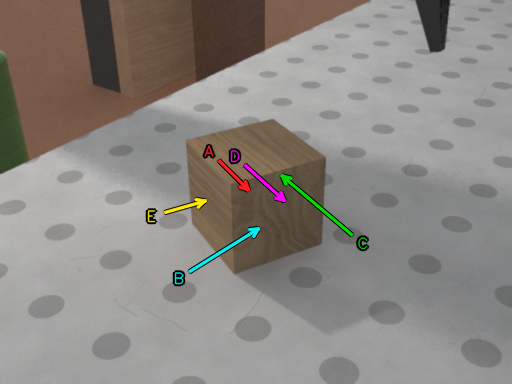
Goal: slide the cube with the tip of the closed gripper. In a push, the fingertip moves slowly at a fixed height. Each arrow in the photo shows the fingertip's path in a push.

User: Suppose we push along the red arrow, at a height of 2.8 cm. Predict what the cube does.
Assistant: It slides along with almost no turn.

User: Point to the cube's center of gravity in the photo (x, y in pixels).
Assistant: [254, 192]
